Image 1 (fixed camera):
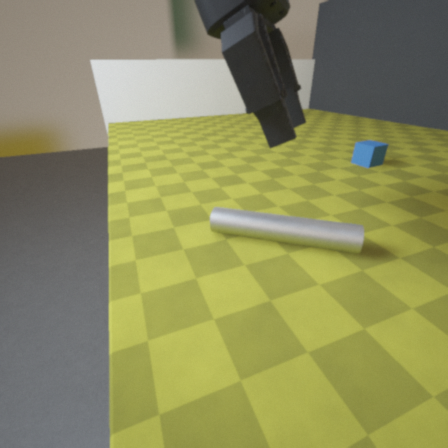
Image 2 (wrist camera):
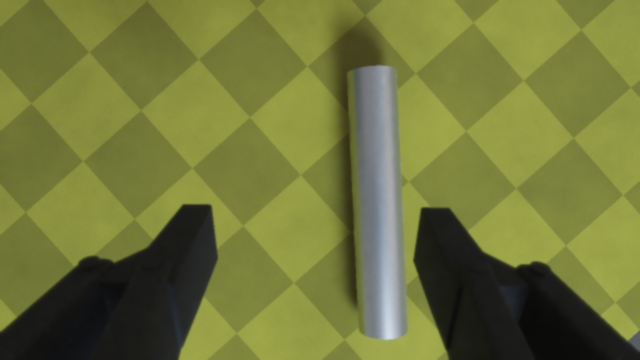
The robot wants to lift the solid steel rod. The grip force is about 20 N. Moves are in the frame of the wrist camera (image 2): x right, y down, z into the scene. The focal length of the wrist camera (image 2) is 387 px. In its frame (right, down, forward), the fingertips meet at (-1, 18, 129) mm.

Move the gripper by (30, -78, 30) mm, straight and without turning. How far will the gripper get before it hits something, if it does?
All the way

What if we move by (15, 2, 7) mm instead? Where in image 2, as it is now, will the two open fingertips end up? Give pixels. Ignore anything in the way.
(263, 237) and (454, 239)

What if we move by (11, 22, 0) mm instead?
(248, 298) and (450, 301)

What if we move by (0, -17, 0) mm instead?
(215, 181) and (416, 184)

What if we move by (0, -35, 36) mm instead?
(238, 140) and (395, 142)

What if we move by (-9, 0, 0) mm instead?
(188, 233) and (389, 235)

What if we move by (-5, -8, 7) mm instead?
(207, 206) and (398, 209)

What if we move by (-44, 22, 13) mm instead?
(105, 288) and (288, 290)
